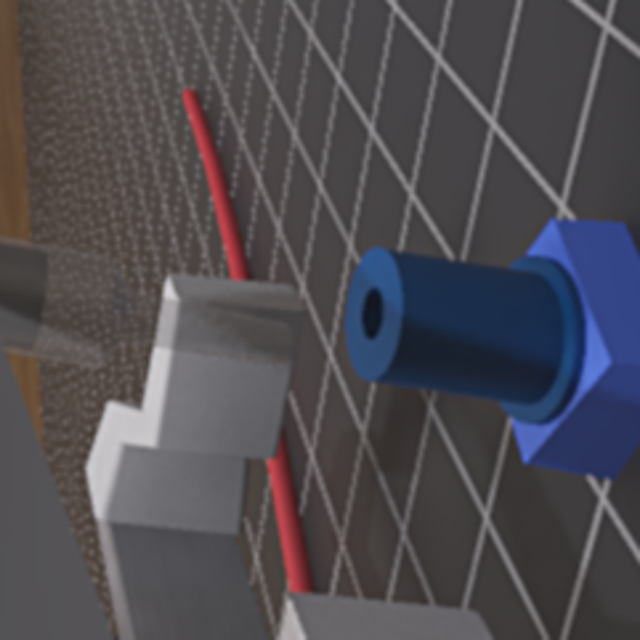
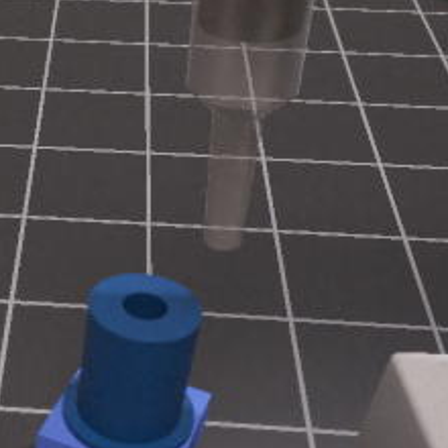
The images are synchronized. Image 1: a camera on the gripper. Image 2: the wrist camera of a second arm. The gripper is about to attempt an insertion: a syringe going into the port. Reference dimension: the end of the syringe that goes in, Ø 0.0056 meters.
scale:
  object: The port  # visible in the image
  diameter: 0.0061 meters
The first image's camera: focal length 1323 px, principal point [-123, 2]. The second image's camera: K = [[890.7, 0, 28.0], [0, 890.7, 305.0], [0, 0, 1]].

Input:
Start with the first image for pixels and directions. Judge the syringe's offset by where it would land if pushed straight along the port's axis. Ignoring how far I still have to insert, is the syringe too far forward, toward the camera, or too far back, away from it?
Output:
It's too far forward.

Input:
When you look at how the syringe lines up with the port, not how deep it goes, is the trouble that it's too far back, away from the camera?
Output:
No

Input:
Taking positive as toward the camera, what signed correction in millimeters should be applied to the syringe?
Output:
-6 mm

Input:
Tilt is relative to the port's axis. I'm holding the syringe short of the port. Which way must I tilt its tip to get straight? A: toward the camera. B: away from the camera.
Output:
B

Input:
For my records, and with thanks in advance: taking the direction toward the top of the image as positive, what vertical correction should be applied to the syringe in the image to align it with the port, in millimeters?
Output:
+5 mm
